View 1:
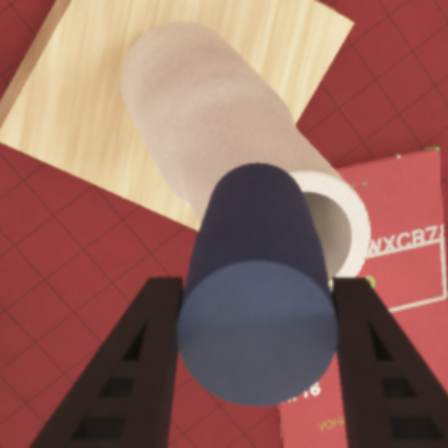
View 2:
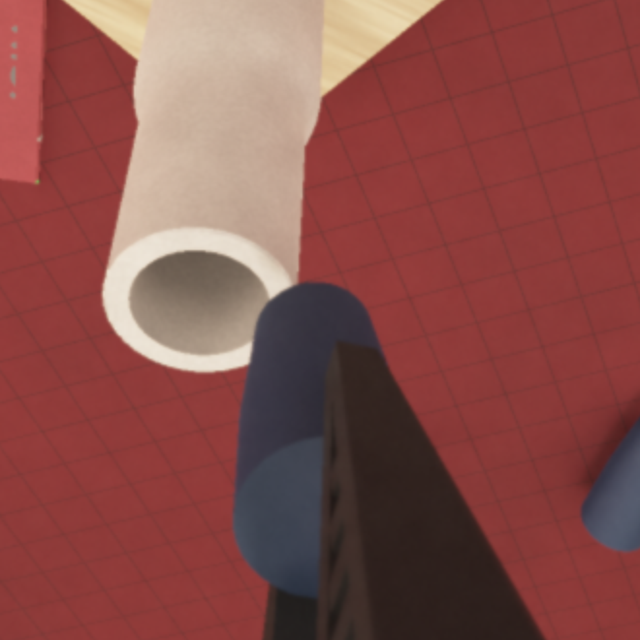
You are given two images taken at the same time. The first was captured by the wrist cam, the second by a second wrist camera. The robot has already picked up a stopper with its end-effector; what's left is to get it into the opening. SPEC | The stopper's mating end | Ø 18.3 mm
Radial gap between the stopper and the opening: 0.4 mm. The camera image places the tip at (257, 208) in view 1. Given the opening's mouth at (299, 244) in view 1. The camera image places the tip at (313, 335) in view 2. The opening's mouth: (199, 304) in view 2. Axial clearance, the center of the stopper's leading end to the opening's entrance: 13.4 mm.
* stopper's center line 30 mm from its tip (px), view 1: (257, 301)
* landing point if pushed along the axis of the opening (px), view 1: (235, 176)

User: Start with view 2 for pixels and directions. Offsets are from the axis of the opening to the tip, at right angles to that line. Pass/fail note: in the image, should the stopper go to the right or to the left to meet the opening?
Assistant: To the left

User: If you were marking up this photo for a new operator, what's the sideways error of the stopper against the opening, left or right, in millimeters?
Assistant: Right, 15.0 mm
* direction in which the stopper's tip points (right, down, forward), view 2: [-0.08, -0.38, 0.92]
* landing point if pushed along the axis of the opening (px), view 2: (316, 264)
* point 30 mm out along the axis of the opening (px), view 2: (176, 475)
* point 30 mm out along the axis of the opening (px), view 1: (361, 330)

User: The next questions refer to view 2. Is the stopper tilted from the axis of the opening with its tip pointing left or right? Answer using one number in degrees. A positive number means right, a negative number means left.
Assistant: -2.6

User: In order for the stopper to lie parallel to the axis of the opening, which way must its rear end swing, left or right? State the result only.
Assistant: left

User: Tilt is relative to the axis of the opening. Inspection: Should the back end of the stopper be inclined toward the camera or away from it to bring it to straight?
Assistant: The back end should be inclined 15.2° away from the camera.

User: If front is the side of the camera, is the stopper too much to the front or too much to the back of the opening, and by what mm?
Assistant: Too much to the front, 8.7 mm.

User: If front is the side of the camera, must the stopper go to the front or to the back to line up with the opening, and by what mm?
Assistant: To the back, 8.7 mm.
